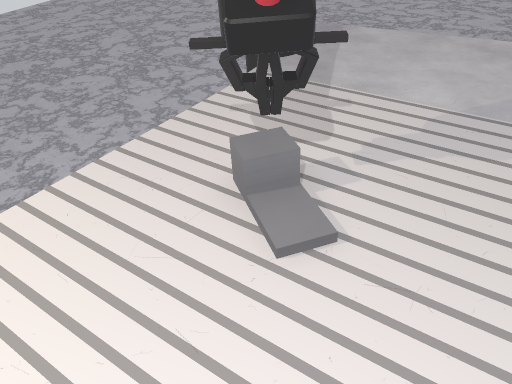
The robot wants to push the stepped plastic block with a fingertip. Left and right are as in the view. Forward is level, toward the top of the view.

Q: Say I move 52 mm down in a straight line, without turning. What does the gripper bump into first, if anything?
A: The stepped plastic block
